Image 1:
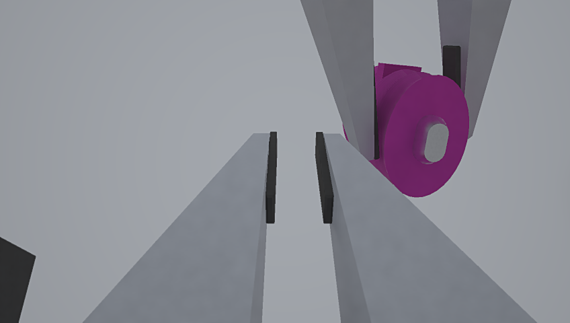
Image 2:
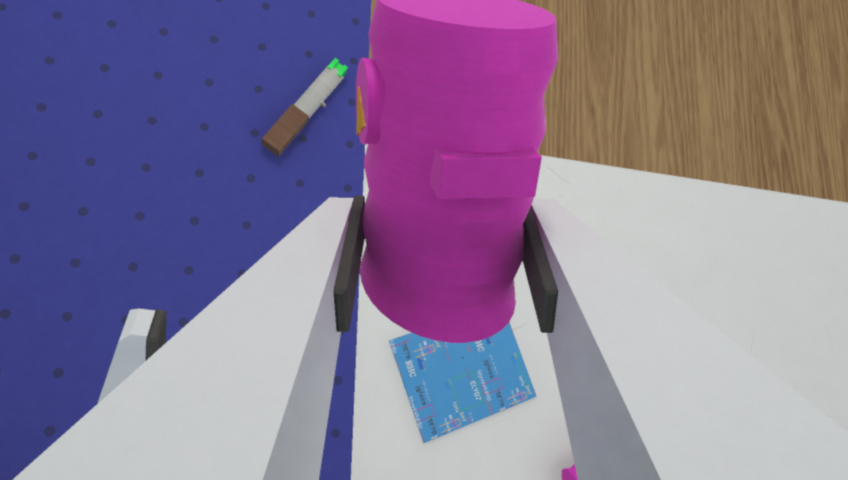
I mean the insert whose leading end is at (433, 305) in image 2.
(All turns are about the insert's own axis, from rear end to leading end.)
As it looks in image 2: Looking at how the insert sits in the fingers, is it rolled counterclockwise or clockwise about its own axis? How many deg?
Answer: 13° counterclockwise

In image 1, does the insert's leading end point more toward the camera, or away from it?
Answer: Toward
